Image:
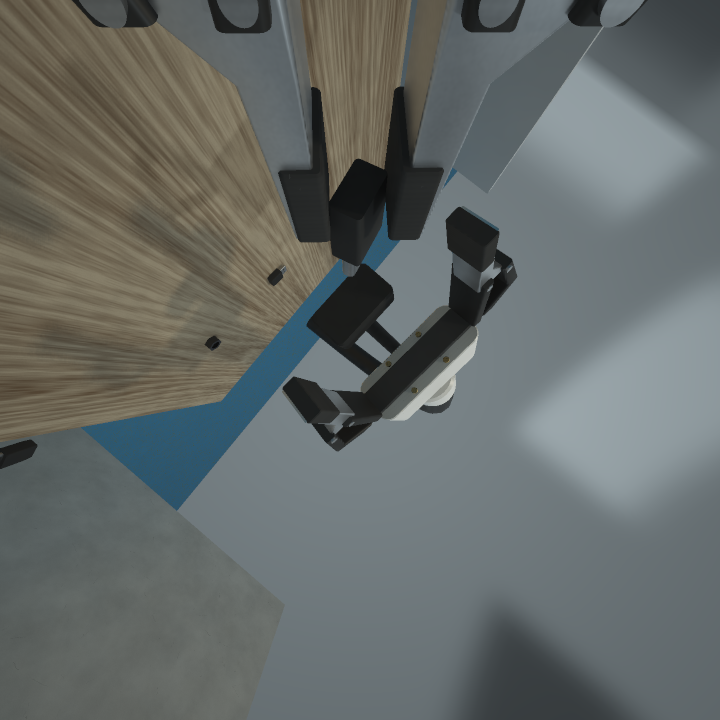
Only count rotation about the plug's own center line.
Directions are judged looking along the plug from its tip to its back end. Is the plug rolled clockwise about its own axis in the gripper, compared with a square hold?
No
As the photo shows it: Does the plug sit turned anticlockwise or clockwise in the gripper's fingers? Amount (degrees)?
Clockwise, 29°
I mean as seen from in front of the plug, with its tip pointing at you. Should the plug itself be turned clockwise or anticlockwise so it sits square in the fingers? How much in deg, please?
Clockwise, 29°
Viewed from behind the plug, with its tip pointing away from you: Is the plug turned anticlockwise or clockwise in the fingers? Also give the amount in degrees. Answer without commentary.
Clockwise, 29°
